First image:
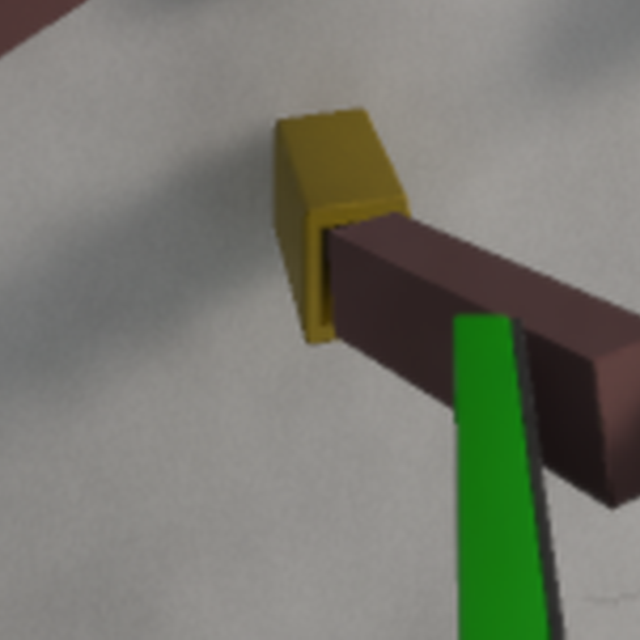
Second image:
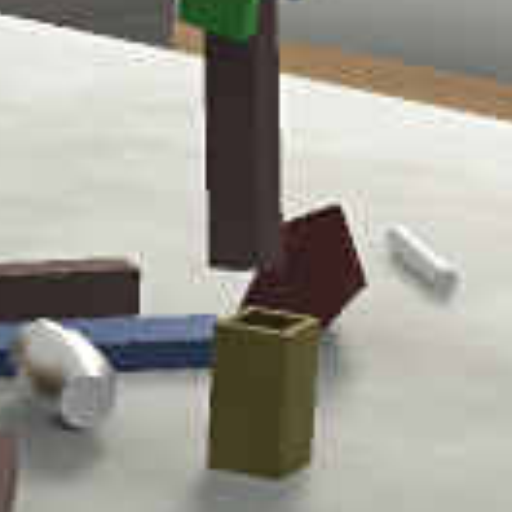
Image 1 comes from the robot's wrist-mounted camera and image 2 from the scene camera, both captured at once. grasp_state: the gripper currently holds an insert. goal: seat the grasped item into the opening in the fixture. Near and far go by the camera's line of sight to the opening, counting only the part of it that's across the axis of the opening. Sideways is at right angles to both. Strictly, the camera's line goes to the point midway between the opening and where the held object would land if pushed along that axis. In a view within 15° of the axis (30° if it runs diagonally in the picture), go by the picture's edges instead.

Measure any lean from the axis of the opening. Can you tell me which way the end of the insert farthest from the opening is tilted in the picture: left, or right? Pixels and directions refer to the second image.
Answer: Left
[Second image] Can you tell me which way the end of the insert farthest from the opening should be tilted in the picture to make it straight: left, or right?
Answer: Right
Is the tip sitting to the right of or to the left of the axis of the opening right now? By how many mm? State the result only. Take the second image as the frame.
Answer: left, 4 mm
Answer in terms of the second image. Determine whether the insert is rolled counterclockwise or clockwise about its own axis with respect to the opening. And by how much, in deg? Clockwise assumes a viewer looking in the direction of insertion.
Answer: 0°
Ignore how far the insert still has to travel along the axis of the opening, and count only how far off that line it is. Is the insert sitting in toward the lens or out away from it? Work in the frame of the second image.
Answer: out
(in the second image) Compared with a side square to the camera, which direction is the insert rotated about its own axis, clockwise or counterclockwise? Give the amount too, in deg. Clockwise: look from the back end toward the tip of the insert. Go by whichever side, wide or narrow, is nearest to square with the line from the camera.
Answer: Can't tell exactly from this view: somewhere between 38° clockwise and 5° clockwise. I'd look again from closer, or from another side.
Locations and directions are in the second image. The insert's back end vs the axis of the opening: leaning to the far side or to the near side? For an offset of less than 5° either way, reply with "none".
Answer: far side
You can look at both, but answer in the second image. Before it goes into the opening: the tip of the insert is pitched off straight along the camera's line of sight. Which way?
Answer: Toward the lens
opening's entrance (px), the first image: (358, 270)
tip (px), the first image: (365, 271)
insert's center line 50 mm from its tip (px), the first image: (600, 393)
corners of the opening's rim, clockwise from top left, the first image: (319, 228), (395, 216), (398, 312), (320, 326)
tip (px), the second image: (246, 268)
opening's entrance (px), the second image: (267, 320)
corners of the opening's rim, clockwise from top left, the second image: (227, 322), (253, 309), (307, 319), (282, 331)
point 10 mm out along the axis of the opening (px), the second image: (270, 266)
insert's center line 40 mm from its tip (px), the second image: (240, 44)
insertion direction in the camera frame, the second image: [-0.08, 0.95, 0.29]
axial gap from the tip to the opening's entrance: 9 mm
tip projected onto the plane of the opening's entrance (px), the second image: (243, 317)
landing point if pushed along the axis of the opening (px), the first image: (350, 232)
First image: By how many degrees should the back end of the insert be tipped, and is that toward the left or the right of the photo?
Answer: 19°, toward the left.
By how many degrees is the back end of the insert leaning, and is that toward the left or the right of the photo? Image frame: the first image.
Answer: 19°, toward the right.
